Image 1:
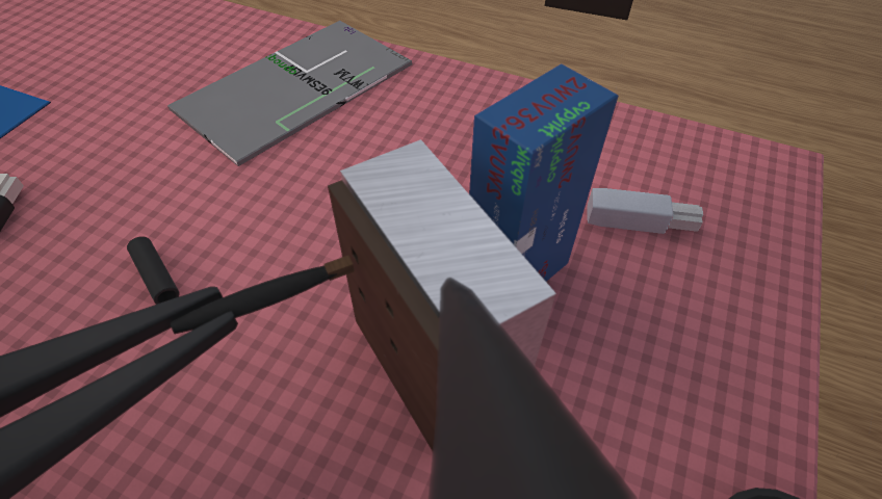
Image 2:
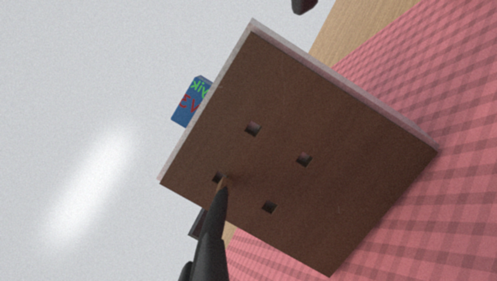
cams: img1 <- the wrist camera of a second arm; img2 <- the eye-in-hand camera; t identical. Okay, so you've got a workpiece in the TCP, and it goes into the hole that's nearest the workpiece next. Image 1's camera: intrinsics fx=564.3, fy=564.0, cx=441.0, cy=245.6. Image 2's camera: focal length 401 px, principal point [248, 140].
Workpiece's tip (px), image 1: [351, 263]
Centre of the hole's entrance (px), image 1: [354, 255]
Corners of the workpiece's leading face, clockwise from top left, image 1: [348, 254], [353, 264], [354, 271], [350, 262]
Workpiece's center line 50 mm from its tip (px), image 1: [199, 318]
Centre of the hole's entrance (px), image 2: [220, 179]
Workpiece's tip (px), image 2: [225, 182]
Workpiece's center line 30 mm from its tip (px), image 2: [212, 230]
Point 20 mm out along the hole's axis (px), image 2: [213, 204]
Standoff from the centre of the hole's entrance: 2 mm
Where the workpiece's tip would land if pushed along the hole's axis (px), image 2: [226, 180]
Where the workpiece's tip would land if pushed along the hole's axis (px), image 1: [356, 261]
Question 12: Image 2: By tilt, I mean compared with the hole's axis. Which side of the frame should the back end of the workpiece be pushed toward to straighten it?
Right
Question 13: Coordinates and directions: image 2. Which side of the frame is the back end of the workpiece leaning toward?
Left
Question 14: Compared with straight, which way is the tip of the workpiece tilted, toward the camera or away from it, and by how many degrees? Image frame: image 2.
Toward the camera, 5°
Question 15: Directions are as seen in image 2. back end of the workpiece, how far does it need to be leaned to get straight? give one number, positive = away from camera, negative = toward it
-5°
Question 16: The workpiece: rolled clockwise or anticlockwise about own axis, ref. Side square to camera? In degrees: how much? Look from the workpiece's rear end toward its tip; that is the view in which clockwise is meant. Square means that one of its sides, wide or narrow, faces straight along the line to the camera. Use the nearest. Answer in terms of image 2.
Clockwise, 17°
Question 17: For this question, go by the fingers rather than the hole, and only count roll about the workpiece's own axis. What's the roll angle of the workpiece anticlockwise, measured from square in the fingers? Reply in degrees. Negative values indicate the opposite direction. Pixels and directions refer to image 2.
0
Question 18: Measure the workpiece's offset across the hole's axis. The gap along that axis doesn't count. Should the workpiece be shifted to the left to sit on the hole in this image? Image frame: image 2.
Yes
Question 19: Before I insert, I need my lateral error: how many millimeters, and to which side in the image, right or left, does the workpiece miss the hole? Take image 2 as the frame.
2 mm, right
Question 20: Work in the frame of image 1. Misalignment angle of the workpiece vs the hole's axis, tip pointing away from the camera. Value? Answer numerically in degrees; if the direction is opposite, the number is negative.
-3
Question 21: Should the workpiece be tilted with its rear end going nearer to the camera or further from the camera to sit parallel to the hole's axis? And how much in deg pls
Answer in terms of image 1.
Nearer, 3°
